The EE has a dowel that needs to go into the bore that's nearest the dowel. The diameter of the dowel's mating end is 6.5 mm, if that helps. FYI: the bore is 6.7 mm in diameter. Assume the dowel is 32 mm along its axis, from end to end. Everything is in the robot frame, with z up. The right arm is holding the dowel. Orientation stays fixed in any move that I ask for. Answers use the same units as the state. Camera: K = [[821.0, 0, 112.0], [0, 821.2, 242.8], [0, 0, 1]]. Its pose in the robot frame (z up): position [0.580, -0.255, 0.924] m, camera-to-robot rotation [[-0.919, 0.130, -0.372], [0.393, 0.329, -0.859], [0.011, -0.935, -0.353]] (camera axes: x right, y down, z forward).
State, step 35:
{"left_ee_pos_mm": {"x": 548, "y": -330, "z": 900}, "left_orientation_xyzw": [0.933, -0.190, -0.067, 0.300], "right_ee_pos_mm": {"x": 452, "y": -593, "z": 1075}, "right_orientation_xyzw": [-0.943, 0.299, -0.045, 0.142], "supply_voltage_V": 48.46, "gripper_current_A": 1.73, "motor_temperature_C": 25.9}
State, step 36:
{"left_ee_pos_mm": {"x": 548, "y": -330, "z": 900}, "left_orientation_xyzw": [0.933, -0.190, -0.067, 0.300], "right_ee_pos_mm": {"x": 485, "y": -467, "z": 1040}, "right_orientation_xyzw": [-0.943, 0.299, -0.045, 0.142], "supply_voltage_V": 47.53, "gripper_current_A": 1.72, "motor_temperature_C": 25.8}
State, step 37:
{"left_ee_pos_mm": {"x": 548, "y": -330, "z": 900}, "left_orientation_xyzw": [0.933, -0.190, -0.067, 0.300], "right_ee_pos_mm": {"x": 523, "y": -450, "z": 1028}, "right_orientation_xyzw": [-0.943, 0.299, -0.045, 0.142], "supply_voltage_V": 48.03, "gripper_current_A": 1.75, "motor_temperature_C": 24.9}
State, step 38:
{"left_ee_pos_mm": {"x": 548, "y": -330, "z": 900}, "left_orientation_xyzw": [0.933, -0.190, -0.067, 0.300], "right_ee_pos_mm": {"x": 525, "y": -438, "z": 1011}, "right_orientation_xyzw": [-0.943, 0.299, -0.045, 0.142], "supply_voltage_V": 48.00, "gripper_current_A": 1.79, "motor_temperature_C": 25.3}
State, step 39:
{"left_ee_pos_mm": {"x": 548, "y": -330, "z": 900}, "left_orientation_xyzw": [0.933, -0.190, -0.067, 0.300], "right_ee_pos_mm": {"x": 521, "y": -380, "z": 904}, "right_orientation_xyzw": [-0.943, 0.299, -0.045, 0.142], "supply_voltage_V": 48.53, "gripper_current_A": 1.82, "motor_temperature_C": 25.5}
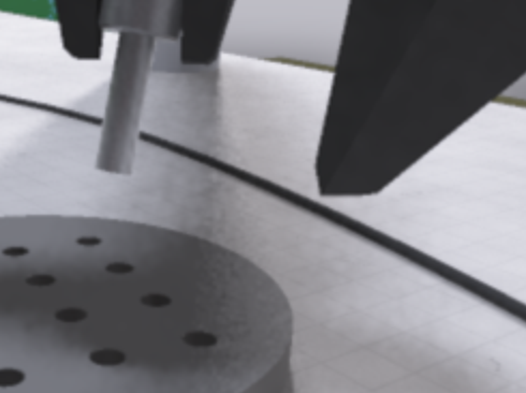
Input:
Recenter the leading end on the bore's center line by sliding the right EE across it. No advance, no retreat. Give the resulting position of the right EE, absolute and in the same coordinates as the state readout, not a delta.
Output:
{"x": 522, "y": -380, "z": 904}
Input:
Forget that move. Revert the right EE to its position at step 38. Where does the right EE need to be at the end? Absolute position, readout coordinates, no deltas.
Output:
{"x": 525, "y": -438, "z": 1011}
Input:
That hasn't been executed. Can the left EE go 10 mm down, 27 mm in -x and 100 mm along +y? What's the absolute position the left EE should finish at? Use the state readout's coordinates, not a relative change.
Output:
{"x": 521, "y": -230, "z": 890}
